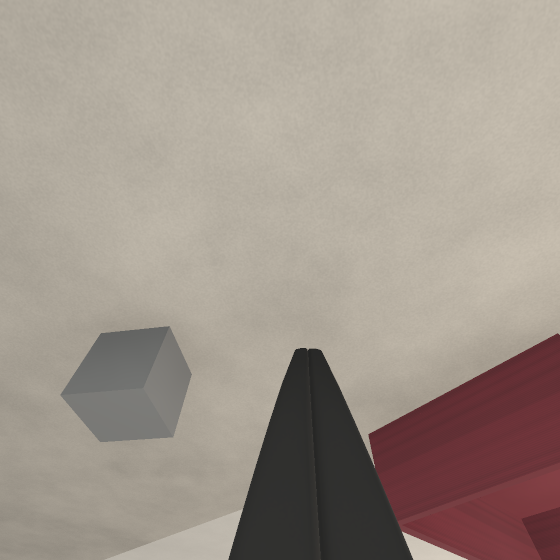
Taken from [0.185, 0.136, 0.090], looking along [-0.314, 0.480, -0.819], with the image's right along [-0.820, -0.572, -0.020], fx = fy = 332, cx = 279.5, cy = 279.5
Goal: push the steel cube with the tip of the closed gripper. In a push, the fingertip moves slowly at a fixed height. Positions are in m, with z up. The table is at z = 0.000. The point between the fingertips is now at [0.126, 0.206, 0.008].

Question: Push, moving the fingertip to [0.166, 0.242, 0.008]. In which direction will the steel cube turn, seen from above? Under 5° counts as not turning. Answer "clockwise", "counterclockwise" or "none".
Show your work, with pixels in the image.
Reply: The push goes from [307, 356] to [164, 368].
In the image, it goes mostly left.
The center of mass is at [135, 383]. Projected to the push's height, it's at [141, 371].
The push's line passes through the center of mass.
Pushing left, through the center of mass, slides it with almost no turn.
Answer: none
